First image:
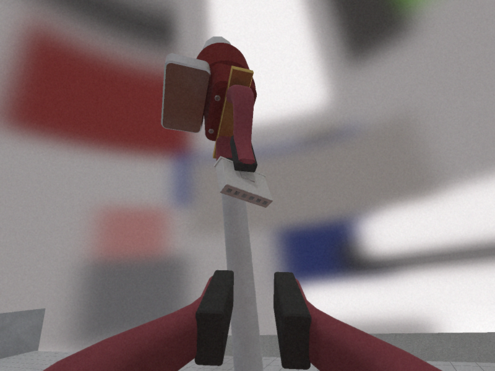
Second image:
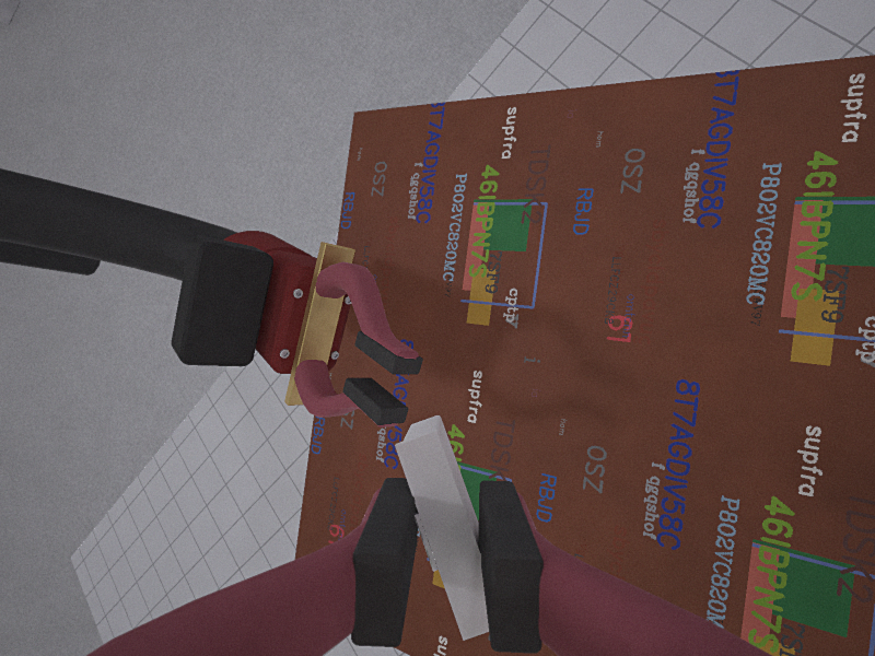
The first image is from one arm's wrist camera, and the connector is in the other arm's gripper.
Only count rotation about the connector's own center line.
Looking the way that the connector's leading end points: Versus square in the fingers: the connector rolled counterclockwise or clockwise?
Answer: Counterclockwise
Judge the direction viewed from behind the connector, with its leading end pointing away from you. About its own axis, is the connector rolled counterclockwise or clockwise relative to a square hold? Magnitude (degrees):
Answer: 21° counterclockwise
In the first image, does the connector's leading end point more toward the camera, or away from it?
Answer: Toward
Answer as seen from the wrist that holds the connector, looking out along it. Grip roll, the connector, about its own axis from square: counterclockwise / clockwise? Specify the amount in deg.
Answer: 21° counterclockwise
